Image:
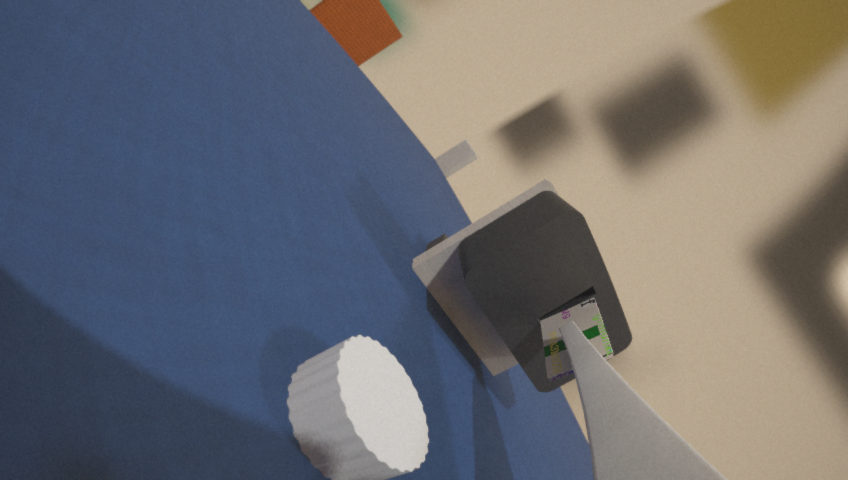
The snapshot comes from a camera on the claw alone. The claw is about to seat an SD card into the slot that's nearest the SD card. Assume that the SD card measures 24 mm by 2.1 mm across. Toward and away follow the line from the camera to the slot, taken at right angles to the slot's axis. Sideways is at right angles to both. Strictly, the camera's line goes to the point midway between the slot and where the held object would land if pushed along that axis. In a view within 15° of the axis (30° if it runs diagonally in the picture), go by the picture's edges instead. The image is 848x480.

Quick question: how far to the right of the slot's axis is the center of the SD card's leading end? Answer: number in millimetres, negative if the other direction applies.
-1
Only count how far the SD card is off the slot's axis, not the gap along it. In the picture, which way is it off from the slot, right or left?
left
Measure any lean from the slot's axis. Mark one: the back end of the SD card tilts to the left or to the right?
left
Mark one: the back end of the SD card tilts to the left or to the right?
left
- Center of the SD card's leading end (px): [567, 310]
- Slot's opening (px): [567, 306]
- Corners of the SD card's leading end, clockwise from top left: [540, 320], [593, 297], [595, 300], [542, 324]
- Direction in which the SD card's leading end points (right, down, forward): [0.17, -0.45, 0.88]
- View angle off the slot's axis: 38 degrees
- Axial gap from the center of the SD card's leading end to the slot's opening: 2 mm
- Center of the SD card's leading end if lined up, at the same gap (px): [569, 309]
